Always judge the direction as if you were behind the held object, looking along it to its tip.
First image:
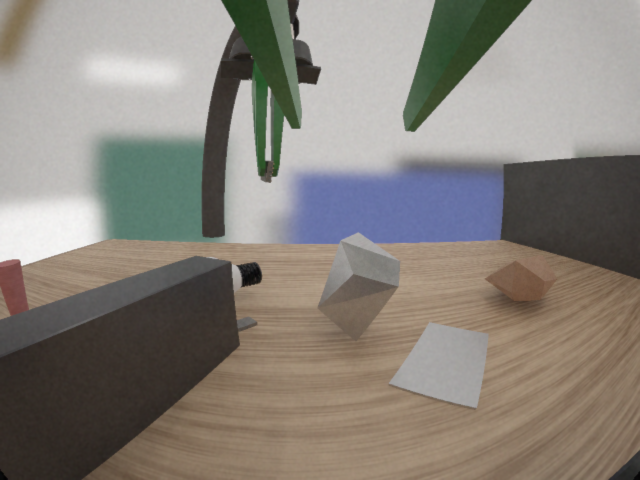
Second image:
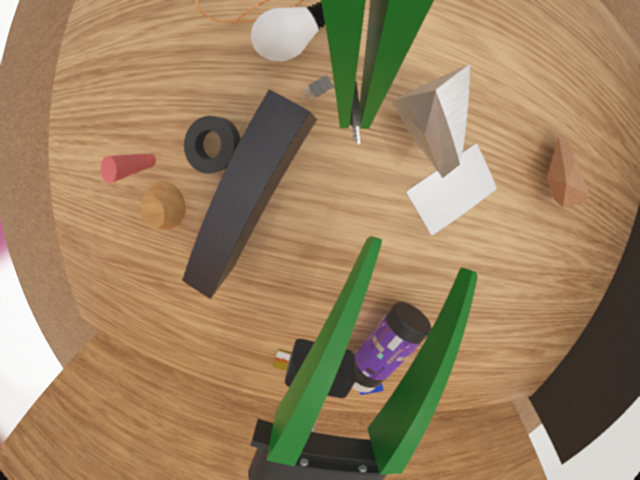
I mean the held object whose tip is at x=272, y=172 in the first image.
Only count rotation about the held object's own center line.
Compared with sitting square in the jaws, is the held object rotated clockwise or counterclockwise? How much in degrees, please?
5.7° counterclockwise
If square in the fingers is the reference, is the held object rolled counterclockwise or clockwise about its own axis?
counterclockwise
